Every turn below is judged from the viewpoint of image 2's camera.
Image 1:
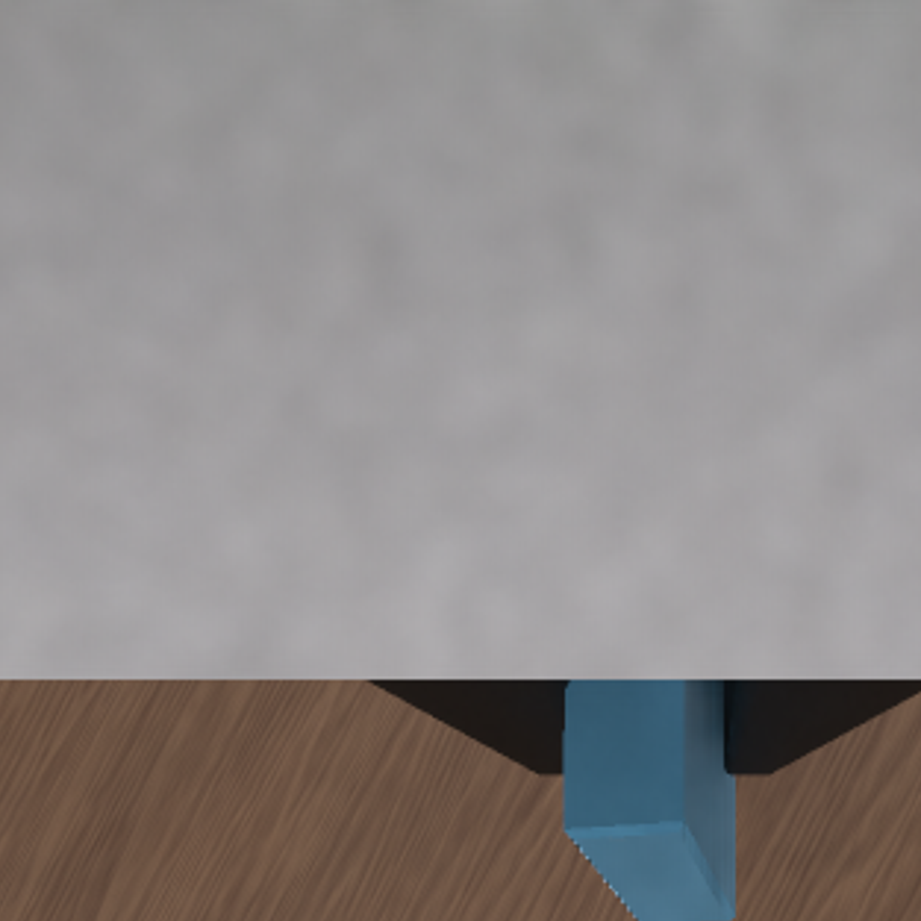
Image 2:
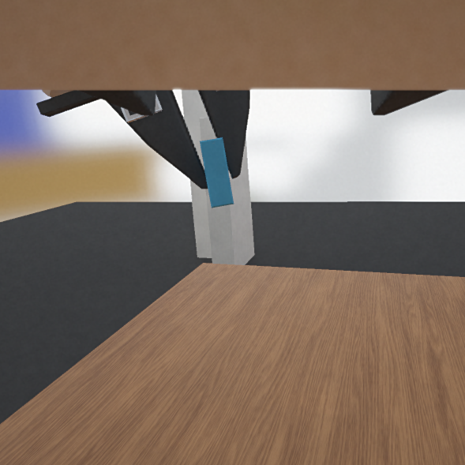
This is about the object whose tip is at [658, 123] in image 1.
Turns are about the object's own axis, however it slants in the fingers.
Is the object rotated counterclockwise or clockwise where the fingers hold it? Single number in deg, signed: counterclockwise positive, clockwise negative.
-11
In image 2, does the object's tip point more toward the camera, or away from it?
toward
